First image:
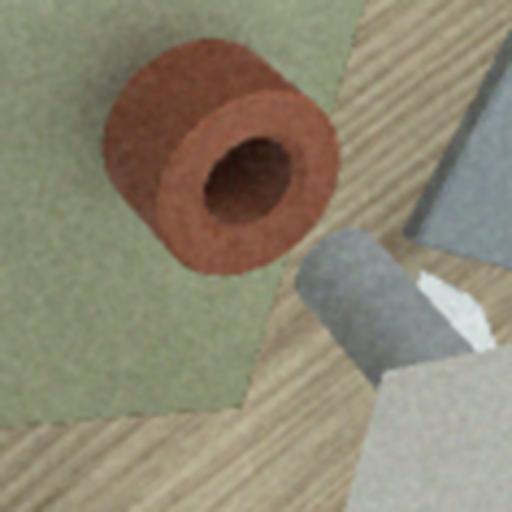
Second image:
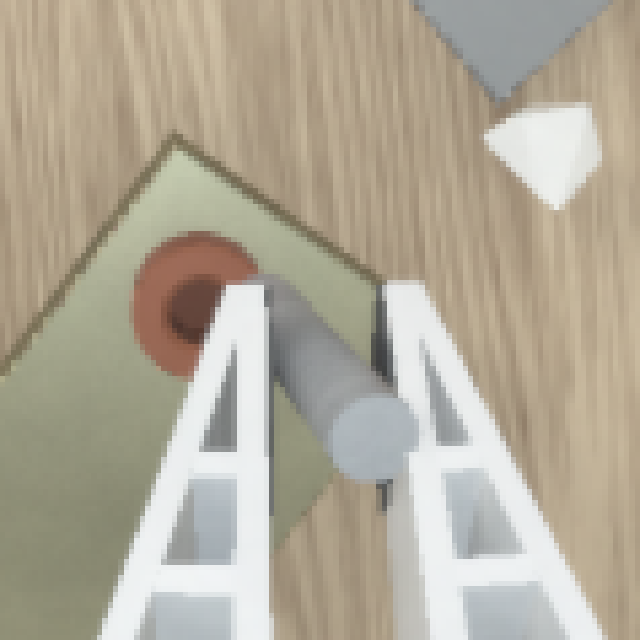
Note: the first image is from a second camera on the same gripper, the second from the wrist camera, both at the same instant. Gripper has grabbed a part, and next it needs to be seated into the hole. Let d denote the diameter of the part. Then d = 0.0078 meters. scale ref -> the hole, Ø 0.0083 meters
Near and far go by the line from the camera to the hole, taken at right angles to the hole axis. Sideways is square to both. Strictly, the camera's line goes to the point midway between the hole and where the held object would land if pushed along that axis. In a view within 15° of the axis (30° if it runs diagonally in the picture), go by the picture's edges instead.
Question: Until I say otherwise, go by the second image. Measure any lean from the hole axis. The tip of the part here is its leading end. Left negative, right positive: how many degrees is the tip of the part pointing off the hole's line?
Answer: -6°

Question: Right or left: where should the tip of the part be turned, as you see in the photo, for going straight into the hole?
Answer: right

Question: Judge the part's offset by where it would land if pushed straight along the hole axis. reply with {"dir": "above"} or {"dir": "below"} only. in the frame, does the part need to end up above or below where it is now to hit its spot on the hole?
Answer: {"dir": "below"}

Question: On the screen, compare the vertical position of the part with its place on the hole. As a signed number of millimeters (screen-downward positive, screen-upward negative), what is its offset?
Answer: -2 mm

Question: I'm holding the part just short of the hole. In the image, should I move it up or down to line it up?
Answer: down

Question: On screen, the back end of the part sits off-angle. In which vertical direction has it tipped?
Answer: Down

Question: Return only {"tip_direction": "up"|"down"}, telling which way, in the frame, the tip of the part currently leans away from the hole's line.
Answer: {"tip_direction": "up"}

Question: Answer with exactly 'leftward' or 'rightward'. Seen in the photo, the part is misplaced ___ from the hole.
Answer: rightward

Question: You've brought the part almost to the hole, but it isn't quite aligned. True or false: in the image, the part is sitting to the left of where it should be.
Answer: False

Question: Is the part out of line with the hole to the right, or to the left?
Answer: right
